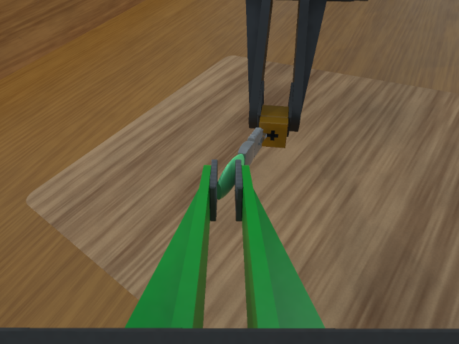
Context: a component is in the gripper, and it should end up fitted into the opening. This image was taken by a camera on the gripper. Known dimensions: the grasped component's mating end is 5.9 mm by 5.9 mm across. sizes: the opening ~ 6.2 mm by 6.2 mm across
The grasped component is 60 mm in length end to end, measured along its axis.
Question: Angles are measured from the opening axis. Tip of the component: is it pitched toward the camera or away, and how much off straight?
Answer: Away, 4.3°
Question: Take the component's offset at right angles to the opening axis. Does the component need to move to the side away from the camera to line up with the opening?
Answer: Yes
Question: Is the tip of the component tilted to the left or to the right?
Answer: The tip is tilted to the right.
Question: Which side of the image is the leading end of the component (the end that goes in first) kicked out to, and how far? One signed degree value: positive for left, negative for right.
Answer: -12.1°
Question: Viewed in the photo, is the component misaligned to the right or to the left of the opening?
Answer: Left
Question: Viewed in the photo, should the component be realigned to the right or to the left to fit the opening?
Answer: Right
